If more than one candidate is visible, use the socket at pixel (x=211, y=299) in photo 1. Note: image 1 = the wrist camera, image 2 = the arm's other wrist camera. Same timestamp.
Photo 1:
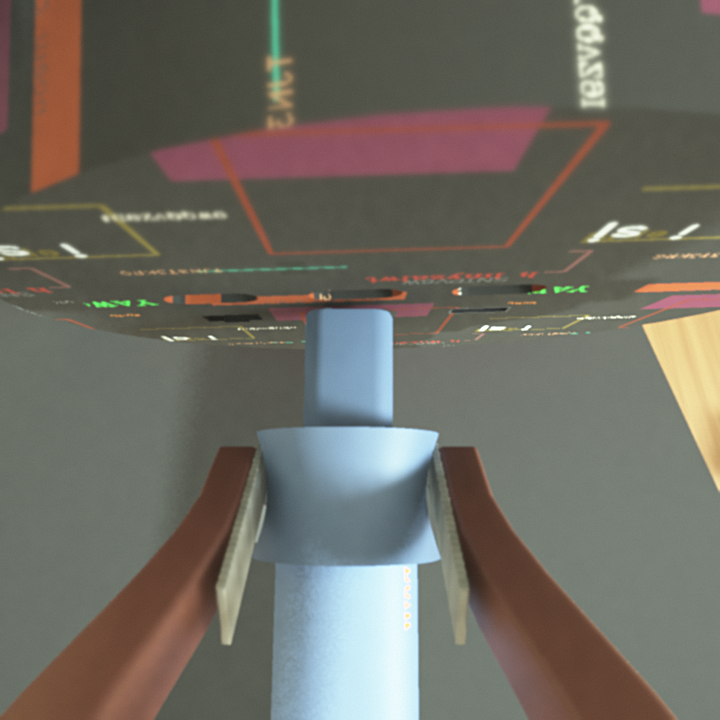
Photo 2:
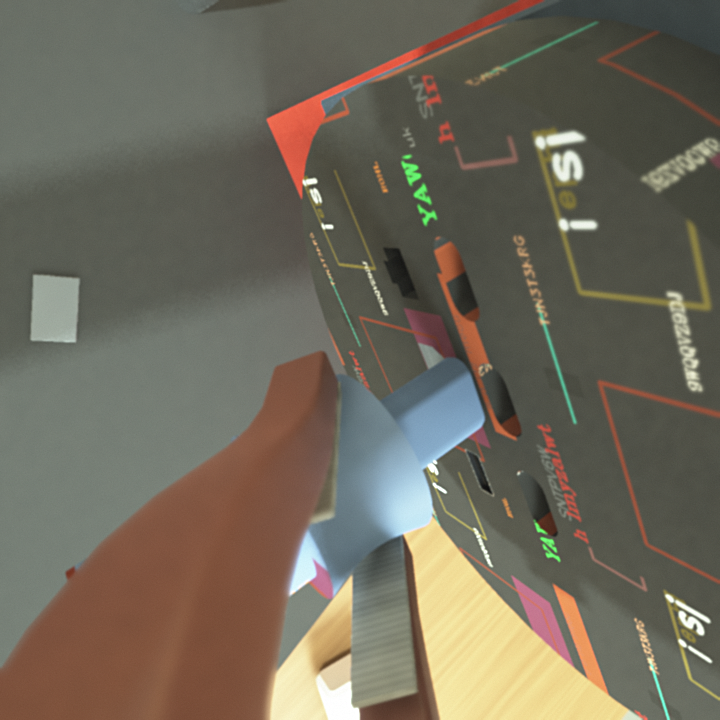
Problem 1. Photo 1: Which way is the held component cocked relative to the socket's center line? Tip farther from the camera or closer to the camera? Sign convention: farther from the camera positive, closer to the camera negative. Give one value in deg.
4.5
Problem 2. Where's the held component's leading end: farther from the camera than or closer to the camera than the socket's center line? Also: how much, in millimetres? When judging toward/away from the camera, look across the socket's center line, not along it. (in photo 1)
5.5 mm farther
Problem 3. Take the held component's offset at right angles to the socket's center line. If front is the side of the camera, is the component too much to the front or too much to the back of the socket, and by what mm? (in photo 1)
Too much to the back, 5.5 mm.
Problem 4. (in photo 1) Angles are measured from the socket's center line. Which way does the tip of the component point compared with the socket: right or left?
Right
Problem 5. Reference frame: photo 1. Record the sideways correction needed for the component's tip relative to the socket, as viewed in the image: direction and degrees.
Left, 2.8°
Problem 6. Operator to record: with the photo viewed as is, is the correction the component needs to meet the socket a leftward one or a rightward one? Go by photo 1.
Leftward
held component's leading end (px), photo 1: [349, 313]
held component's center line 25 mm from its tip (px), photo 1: [347, 435]
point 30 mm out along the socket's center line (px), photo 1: [212, 456]
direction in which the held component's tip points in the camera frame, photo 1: [0.01, -0.98, 0.19]
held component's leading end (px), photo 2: [465, 391]
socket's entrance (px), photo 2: [456, 280]
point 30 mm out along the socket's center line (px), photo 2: [326, 358]
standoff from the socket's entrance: 2.2 mm
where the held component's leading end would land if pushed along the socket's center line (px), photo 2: [473, 386]
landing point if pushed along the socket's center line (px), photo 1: [348, 303]
